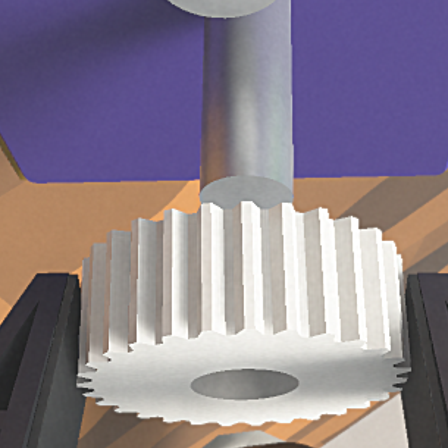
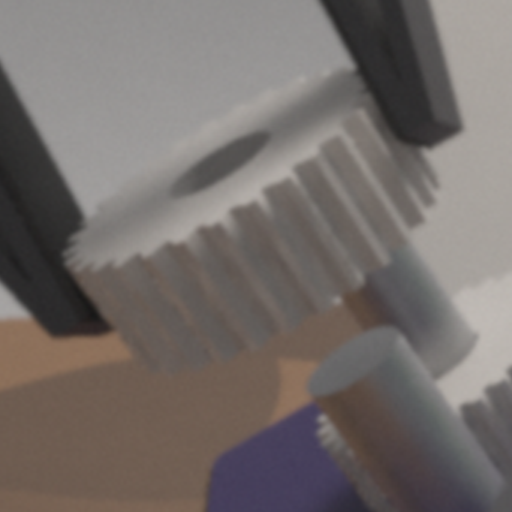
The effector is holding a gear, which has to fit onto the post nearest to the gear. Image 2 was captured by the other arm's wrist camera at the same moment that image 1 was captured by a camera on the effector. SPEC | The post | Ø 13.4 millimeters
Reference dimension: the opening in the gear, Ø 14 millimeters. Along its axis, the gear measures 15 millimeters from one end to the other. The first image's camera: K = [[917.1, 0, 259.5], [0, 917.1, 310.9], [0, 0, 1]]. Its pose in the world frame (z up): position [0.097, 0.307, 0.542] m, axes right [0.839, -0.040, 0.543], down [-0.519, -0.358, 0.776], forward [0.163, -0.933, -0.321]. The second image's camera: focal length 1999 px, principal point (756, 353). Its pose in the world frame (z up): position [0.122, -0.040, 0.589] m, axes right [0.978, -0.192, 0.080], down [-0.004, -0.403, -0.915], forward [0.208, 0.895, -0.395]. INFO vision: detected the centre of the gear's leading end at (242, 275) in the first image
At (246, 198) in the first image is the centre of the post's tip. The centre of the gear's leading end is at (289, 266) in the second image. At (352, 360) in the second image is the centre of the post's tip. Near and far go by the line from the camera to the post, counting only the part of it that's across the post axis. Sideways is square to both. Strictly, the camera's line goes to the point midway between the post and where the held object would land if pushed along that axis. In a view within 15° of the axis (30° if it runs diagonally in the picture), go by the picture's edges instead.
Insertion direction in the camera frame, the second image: [0.46, 0.77, 0.44]
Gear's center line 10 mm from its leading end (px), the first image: (243, 346)
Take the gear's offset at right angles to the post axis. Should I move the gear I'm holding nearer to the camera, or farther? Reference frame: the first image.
I should move it farther.
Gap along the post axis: 1.34 cm
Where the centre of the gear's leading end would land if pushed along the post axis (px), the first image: (242, 187)
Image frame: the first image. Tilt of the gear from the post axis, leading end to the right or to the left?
Left
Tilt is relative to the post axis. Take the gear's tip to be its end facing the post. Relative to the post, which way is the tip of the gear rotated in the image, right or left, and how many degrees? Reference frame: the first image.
Left, 2 degrees
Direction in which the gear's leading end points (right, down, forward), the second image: [0.44, 0.78, 0.45]
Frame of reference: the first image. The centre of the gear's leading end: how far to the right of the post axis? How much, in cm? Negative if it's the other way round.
-0.05
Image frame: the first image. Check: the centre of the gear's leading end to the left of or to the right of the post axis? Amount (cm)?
0.05 cm left
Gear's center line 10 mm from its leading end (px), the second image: (244, 200)
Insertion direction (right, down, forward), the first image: [0.00, -0.93, 0.36]
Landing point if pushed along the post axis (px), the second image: (350, 350)
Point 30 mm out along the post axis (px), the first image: (245, 402)
